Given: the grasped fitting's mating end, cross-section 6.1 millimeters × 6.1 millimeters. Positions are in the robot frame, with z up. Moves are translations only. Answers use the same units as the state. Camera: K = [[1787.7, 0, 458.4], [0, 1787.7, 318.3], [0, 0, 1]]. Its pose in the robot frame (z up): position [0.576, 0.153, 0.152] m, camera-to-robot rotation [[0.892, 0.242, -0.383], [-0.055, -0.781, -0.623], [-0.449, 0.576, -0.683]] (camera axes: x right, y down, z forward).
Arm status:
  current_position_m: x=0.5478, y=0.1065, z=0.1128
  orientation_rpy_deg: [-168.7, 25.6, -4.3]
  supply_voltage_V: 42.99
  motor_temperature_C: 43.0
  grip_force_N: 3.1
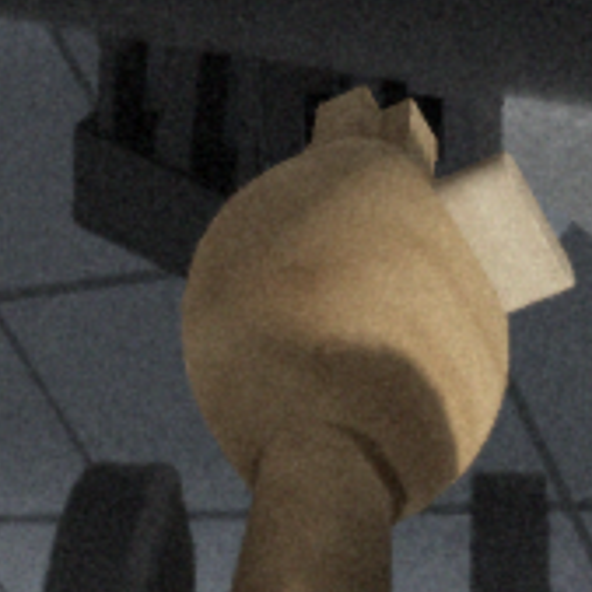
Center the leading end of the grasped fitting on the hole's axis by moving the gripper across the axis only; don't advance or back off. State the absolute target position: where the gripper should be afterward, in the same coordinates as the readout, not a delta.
x=0.5478, y=0.1065, z=0.1128

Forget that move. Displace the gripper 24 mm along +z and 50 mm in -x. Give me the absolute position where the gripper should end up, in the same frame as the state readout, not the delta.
x=0.4978, y=0.1065, z=0.1368
